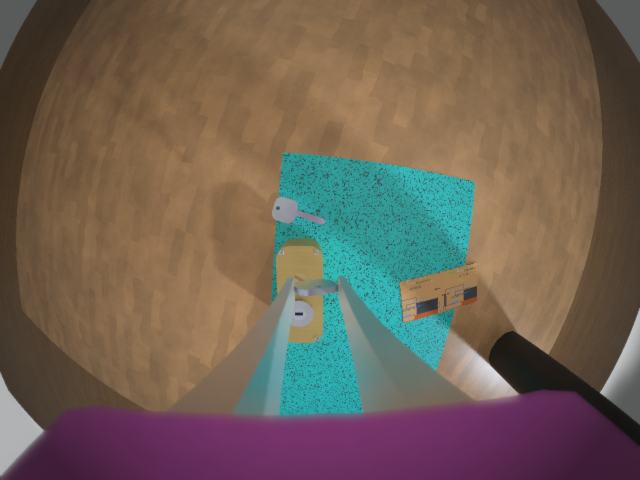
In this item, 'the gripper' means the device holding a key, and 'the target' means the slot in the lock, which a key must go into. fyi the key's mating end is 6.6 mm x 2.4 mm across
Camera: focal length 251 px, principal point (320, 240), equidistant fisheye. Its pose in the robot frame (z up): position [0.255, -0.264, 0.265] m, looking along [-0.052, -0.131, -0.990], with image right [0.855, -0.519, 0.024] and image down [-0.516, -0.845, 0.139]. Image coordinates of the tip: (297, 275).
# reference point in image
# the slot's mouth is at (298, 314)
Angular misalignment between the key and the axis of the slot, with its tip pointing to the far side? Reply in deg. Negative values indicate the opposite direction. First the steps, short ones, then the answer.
Tip at (297, 275)
50 mm back along its center line: (318, 289)
If it were straight, that would be at (292, 298)
The difference has a component of 12.3 px to the near side
At about 1.63 px/mm, that's 12.3 / 1.63 = 7.5 mm
Its rear end leans asin(7.5 / 50) = 9° that way, so its tip points to the far side
So: 9
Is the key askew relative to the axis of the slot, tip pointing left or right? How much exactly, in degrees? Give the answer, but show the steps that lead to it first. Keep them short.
Tip at (297, 275)
50 mm back along its center line: (318, 289)
If it were straight, that would be at (292, 298)
The difference has a component of 24.5 px right
At about 1.75 px/mm, that's 24.5 / 1.75 = 14.0 mm
Its rear end leans asin(14.0 / 50) = 16° that way, so its tip points left
So: Left, 16°
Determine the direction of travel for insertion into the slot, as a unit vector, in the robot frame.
[0.00, 0.00, -1.00]
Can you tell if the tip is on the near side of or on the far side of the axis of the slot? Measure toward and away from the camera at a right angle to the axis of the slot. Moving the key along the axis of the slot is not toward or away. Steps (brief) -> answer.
Tip at (297, 275), slot at (298, 314)
Gap along the axis ≈ 22.5 mm
Pushed straight in, it lands at (299, 267)
Its miss has a component of 45.8 px to the near side
Scale that way ≈ 1.07 px/mm
Offset = 45.8 / 1.07 = 42.8 mm
So: Near side
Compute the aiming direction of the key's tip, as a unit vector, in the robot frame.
[-0.31, 0.07, -0.95]
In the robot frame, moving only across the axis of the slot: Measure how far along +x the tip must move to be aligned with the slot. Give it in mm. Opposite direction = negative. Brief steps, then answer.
Move right ≈ 6.3 mm, along [0.75, -0.66, 0.00]
Move to the far side ≈ 42.7 mm, along [-0.66, -0.75, 0.00]
x: 6.3 × 0.75 + 42.7 × -0.66 = -23.5 mm
So: -23.5
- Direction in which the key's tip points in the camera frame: [-0.32, -0.03, 0.95]
